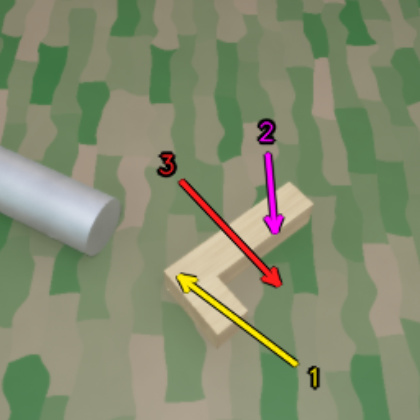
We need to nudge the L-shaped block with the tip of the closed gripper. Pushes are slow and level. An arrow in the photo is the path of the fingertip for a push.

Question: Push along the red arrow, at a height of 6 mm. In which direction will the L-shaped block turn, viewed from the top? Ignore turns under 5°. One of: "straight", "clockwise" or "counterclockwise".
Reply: clockwise
